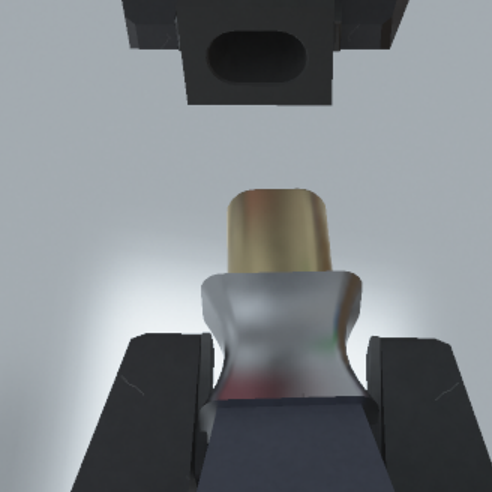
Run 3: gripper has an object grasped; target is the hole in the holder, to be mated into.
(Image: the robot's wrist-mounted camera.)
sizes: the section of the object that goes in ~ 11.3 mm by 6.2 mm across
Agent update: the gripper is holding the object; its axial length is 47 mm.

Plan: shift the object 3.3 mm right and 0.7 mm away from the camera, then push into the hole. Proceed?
No. That move goes the wrong way. Tilt the object's rear end 4° left and 5° away from the camera, pivoting on its tip. Move the object 3.3 mm left and 0.7 mm away from the camera. Then guide it straight in.
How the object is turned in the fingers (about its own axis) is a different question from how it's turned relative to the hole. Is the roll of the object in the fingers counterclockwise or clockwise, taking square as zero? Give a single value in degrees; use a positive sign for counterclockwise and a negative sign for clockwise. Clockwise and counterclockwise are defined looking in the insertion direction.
0
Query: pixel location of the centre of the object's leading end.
(276, 210)
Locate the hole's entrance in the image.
(257, 58)
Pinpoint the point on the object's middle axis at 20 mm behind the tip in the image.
(283, 338)
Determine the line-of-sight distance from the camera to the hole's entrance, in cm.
13.3 cm
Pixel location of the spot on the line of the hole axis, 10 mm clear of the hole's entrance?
(254, 109)
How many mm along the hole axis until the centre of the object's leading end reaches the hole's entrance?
28.1 mm
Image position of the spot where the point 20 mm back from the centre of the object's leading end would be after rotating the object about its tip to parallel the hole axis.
(270, 349)
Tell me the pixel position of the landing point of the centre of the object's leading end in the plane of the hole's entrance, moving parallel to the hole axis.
(282, 55)
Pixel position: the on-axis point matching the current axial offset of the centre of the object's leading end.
(247, 213)
